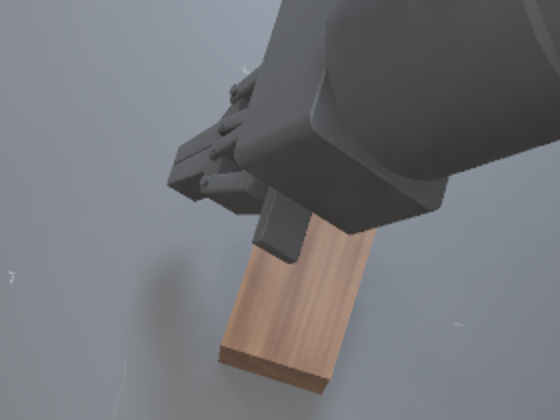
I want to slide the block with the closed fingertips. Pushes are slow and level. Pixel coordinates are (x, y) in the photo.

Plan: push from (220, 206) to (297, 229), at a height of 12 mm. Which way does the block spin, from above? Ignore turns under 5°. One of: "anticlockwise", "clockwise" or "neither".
clockwise

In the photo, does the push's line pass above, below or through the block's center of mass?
Above it

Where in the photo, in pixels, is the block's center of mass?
(296, 294)

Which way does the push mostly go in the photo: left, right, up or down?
right
